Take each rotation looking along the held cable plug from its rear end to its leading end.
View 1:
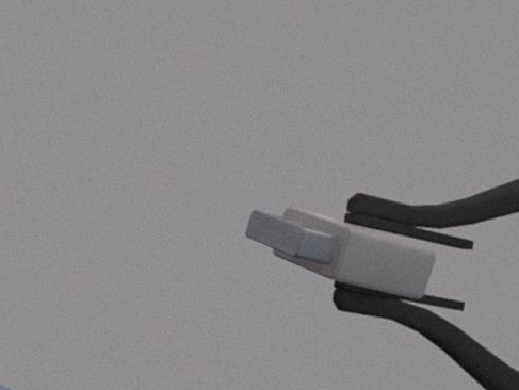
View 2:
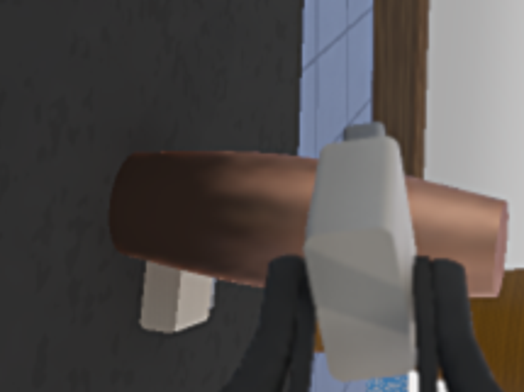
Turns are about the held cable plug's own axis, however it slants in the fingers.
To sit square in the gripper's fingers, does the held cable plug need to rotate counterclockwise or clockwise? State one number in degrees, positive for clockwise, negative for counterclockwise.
+10

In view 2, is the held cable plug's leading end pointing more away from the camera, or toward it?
away
